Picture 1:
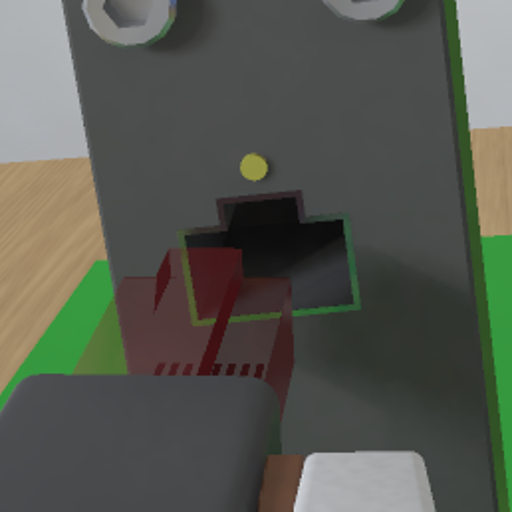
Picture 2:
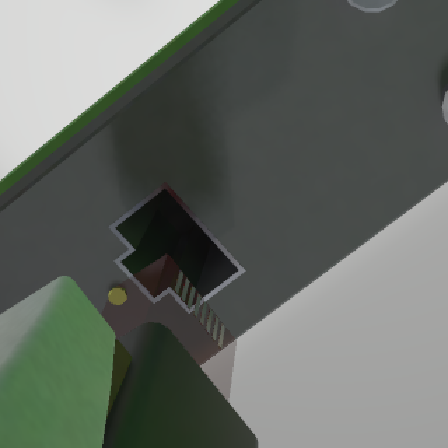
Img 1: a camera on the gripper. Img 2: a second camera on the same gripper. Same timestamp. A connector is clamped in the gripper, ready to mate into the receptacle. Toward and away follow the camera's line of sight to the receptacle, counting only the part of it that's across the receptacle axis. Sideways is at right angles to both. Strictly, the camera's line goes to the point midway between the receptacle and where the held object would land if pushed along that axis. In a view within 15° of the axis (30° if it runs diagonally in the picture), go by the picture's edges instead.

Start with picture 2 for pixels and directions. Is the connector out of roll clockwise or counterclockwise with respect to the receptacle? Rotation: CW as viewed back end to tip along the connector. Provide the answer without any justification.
Clockwise
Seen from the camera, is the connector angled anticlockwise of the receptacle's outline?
No
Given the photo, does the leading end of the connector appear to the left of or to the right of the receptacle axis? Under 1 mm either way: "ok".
Right
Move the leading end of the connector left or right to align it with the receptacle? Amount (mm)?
2 mm left
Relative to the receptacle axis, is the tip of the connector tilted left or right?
Left
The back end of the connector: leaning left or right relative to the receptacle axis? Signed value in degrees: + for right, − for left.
3
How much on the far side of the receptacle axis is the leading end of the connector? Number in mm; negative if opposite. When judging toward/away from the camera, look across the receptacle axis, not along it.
2
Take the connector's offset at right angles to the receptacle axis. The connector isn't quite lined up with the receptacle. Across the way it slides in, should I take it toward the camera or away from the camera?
toward
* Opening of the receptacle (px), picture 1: (269, 269)
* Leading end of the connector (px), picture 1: (210, 317)
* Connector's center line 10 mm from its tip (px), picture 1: (175, 412)
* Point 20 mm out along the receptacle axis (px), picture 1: (228, 442)
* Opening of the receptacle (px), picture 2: (177, 248)
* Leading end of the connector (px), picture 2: (175, 313)
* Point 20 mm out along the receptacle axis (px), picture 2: (128, 364)
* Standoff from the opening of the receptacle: 8 mm
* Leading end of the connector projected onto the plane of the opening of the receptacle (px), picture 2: (190, 274)
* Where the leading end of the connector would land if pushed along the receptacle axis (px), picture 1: (227, 263)
